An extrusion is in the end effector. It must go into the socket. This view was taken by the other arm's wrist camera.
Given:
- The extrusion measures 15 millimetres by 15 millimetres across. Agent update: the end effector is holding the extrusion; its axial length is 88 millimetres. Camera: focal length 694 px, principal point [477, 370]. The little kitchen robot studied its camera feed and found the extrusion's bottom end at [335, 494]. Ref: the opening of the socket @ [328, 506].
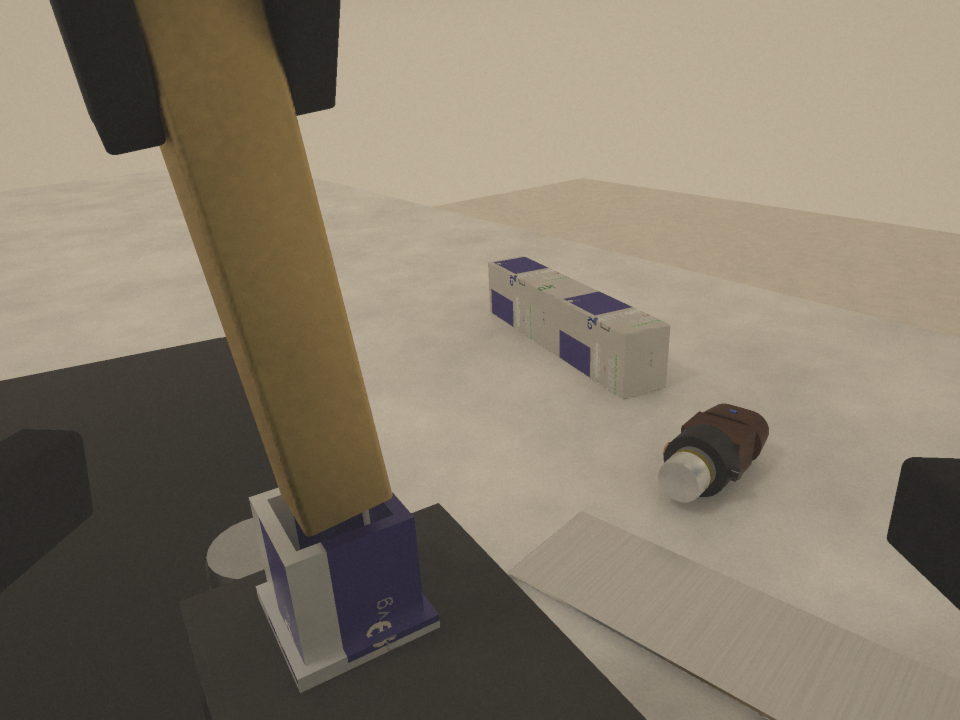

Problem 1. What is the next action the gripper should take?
Tilt the extrusion's tail end 6.3° right, pivoting on its leading end. Shift the extrusion 1.4 mm left and 4.2 mm to the far side. Then slide it straight in.

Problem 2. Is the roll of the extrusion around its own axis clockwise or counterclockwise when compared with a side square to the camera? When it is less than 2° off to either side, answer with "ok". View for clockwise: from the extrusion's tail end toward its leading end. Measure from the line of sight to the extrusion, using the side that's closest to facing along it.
counterclockwise

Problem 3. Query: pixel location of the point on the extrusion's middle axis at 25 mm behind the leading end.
[295, 362]

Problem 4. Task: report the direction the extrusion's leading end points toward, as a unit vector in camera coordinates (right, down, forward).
[0.14, 0.87, 0.47]

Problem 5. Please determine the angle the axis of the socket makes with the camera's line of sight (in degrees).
55.7°

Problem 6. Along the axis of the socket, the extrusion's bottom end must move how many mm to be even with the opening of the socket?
5.1 mm

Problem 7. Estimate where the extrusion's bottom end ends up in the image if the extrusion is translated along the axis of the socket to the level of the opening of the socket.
[339, 519]

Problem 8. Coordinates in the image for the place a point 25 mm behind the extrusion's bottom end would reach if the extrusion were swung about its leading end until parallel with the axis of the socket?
[313, 356]
